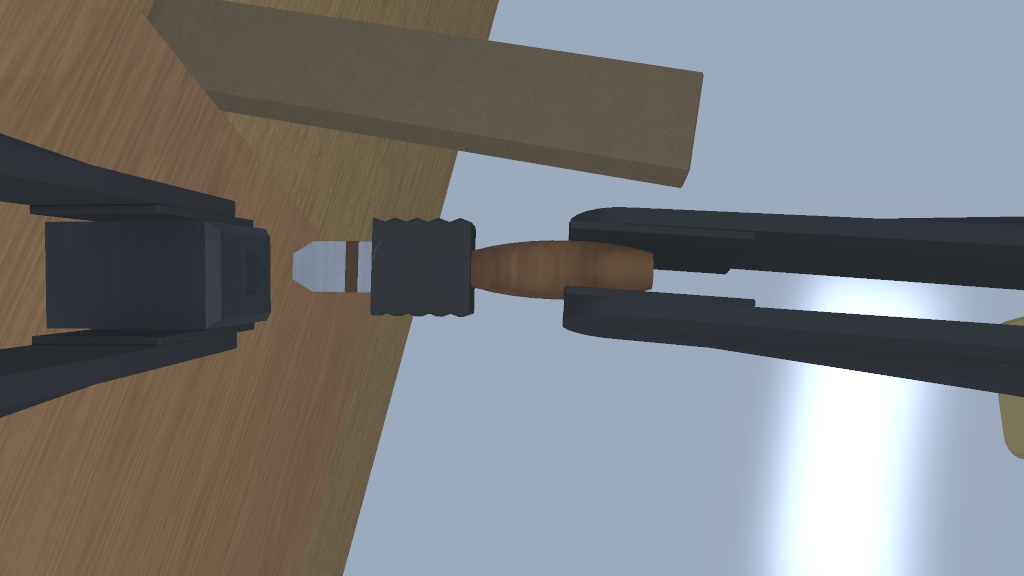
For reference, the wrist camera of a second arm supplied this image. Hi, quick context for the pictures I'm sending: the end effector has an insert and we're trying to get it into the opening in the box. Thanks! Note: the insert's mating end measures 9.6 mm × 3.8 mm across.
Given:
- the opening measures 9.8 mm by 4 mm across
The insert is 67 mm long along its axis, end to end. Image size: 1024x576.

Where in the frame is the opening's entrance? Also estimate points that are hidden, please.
[251, 273]

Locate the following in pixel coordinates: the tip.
[294, 266]

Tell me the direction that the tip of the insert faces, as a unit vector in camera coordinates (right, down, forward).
[-1.00, -0.01, 0.07]

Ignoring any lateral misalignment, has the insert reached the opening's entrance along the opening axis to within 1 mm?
No

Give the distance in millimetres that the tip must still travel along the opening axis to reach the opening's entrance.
9.8 mm

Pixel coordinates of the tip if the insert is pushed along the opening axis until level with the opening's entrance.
[245, 266]

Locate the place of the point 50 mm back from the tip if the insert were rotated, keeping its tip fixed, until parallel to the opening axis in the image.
[559, 265]

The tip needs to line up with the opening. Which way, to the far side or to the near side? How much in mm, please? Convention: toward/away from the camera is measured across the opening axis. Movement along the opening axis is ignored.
Far side, 2.5 mm

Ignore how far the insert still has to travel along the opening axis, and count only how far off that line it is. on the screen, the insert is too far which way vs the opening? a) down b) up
b

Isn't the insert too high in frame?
Yes

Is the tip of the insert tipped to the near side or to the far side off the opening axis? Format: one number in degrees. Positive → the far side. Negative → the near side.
-2

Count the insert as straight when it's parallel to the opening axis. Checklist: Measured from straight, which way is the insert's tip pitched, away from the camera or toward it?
The tip is pitched 2° toward the camera.
